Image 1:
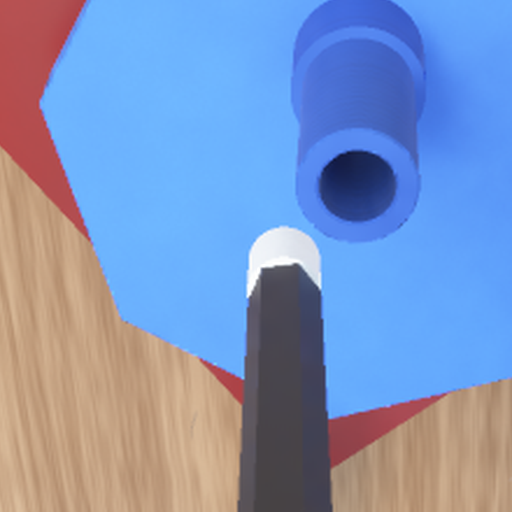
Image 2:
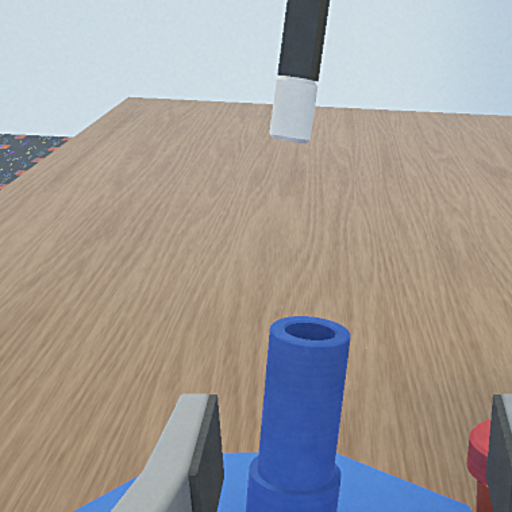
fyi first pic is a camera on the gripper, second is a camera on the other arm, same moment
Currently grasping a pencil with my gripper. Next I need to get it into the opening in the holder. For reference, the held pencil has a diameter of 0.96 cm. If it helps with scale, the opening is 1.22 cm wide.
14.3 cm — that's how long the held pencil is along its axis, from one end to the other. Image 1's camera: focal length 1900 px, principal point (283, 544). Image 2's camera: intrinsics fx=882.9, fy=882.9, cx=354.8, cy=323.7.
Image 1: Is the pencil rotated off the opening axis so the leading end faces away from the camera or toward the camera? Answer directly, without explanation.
away
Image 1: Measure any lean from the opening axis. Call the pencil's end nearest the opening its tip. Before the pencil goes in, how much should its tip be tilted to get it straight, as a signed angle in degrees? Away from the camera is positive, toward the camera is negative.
-8°
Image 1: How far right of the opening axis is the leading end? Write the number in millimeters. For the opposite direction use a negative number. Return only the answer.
-10
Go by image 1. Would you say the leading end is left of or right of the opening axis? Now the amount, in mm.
left, 10 mm
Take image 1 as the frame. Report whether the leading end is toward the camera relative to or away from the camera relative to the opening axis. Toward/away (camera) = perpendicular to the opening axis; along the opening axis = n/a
toward
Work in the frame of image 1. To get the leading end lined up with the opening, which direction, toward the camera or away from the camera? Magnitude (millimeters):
away, 9 mm
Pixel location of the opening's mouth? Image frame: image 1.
(357, 187)
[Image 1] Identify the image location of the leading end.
(284, 258)
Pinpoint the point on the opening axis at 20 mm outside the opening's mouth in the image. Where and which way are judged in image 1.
(357, 245)
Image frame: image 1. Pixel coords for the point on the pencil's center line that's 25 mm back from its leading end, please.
(284, 325)
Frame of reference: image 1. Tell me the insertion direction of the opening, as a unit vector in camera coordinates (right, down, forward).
[0.04, -0.58, 0.81]
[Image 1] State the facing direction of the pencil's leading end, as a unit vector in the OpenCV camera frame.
[0.00, -0.47, 0.89]
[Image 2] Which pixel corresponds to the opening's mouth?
(310, 330)
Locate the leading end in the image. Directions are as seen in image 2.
(289, 141)
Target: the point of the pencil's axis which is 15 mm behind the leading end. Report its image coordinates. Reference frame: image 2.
(298, 75)
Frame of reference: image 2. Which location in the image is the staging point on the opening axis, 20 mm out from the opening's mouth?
(319, 250)
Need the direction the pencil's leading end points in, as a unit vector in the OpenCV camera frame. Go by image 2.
[-0.15, 0.96, 0.21]
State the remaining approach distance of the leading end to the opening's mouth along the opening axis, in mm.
43 mm
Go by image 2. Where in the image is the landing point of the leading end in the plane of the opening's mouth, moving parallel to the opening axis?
(273, 312)
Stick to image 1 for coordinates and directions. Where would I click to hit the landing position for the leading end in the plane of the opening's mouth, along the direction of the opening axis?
(294, 132)
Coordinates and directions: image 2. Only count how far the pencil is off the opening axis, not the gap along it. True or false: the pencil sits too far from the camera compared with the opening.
True
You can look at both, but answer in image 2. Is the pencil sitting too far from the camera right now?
Yes
